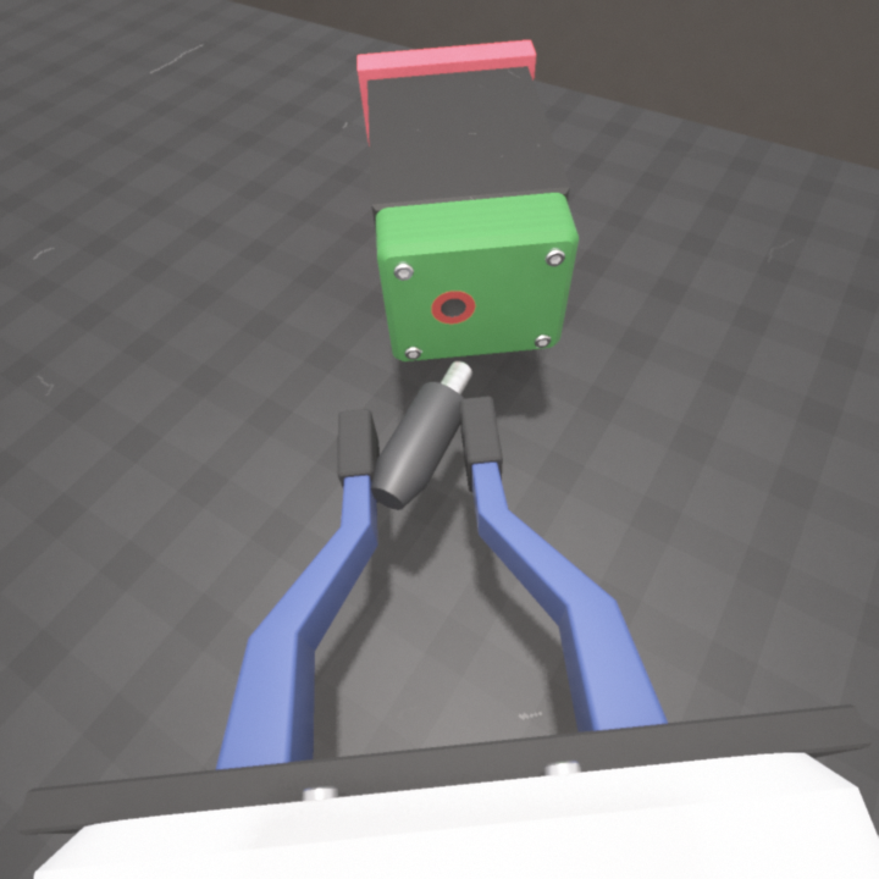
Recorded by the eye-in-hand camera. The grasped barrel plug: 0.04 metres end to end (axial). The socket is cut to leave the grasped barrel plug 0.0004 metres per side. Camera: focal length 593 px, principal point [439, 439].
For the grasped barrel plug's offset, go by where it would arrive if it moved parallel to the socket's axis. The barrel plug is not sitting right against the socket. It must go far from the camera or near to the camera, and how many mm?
Near to the camera, by 9.5 mm.
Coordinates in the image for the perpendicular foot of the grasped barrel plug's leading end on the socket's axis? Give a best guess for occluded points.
[458, 341]
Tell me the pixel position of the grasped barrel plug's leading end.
[463, 367]
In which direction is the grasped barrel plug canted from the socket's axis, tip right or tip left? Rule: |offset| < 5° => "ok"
Right
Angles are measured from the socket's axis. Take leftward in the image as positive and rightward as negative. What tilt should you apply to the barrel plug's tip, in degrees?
30°
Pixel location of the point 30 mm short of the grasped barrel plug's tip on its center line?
[407, 463]
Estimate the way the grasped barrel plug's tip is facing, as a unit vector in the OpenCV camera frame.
[0.43, -0.76, 0.49]
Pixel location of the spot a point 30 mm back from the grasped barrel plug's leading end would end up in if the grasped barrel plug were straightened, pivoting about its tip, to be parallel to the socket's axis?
[477, 473]
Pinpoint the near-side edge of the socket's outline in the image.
[451, 298]
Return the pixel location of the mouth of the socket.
[453, 307]
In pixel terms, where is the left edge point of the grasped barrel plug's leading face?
[455, 365]
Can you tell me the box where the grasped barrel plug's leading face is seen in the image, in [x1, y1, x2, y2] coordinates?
[455, 362, 470, 373]
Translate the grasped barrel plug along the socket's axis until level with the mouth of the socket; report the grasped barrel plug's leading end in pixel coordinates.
[458, 334]
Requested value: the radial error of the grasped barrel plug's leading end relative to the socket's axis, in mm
9.5 mm
